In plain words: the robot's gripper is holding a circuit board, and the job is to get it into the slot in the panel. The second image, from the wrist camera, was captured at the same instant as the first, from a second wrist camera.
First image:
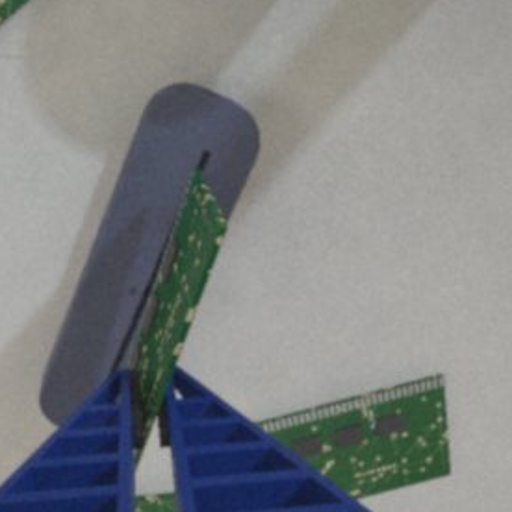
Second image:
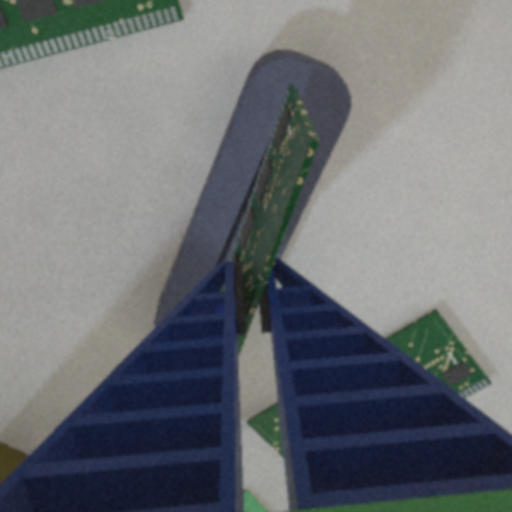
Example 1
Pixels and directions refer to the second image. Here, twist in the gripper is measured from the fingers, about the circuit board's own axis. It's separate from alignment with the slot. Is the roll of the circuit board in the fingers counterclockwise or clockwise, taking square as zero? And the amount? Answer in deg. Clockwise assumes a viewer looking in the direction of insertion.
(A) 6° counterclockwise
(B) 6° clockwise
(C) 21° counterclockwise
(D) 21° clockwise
D
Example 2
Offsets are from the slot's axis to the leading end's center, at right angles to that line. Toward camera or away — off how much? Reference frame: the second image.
2.7 mm toward the camera.
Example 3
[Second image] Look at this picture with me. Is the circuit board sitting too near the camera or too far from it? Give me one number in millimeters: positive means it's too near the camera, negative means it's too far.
+2.7 mm
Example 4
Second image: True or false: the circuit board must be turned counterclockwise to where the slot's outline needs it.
False
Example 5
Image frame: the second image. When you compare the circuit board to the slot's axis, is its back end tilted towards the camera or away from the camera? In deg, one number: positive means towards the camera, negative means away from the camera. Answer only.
0
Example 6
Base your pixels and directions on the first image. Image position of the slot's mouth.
(146, 294)
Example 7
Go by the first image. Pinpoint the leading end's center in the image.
(144, 320)
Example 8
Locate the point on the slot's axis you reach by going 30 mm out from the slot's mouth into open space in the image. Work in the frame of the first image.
(154, 349)
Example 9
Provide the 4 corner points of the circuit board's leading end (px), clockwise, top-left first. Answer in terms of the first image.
(190, 175), (197, 177), (106, 441), (100, 440)
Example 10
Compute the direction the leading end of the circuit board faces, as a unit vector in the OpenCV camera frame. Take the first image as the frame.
[-0.08, -0.41, 0.91]
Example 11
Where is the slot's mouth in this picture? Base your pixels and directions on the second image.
(240, 215)
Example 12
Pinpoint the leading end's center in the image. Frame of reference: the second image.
(244, 223)
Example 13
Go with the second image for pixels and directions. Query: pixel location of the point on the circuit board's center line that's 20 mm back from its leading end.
(247, 260)
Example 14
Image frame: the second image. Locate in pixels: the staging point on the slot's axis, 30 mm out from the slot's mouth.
(240, 269)
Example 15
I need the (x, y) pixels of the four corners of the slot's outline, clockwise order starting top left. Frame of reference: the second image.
(290, 92), (296, 94), (199, 318), (193, 317)
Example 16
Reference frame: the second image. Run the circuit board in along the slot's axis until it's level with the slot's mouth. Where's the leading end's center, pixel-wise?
(244, 207)
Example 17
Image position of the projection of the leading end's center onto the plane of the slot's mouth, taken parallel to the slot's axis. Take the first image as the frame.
(142, 303)
